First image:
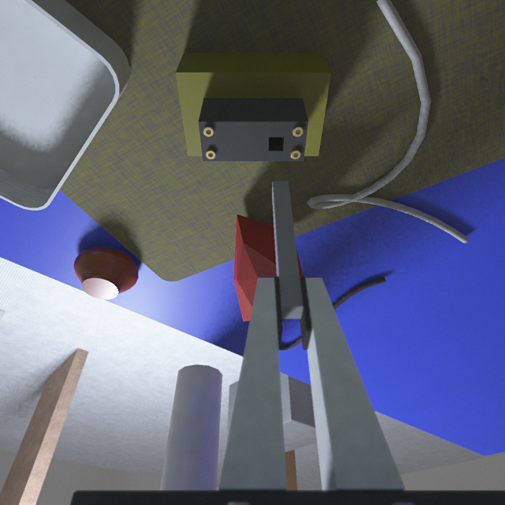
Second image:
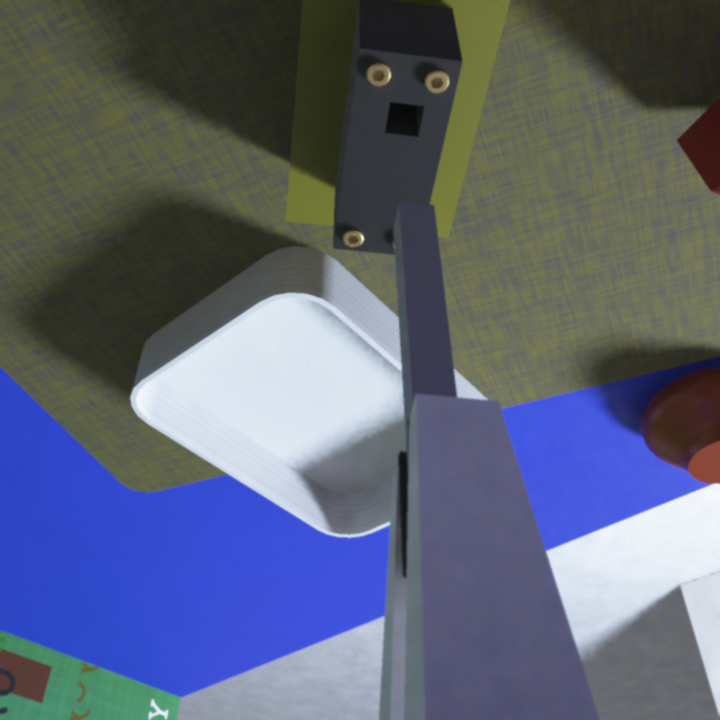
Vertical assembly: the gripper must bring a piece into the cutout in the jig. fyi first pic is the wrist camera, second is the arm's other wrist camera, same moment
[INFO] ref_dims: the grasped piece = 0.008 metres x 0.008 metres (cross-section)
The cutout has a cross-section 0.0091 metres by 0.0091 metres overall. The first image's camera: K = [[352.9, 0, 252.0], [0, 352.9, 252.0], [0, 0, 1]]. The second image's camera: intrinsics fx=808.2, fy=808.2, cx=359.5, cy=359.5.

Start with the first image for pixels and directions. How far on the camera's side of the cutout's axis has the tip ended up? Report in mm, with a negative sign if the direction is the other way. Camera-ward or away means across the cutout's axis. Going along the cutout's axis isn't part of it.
-0.4
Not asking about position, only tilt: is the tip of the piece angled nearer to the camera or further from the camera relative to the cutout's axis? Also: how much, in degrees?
0°
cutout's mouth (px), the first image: (276, 144)
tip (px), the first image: (280, 187)
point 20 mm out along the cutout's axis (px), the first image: (277, 162)
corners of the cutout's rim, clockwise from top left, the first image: (268, 137), (284, 137), (283, 151), (268, 151)
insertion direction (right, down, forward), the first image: [0.00, -0.72, 0.69]
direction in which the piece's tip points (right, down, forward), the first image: [0.00, -0.73, 0.69]
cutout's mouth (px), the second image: (404, 119)
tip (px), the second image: (413, 217)
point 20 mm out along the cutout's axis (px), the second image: (407, 161)
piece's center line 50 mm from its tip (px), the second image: (428, 381)
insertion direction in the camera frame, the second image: [0.00, -0.72, 0.69]
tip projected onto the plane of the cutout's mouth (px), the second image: (406, 119)
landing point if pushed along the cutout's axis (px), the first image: (276, 144)
